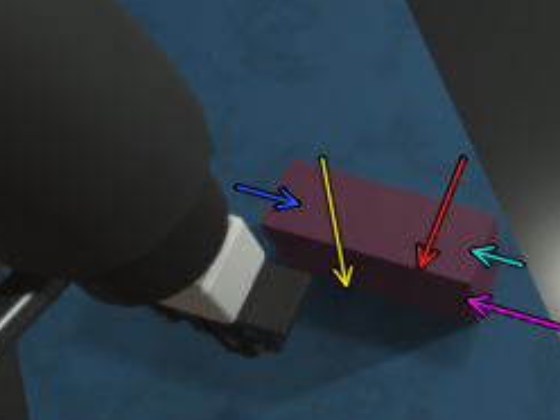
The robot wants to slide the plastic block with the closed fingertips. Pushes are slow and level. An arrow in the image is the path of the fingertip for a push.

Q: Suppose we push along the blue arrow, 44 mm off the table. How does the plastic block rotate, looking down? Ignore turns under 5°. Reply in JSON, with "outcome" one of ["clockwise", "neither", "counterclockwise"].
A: {"outcome": "neither"}
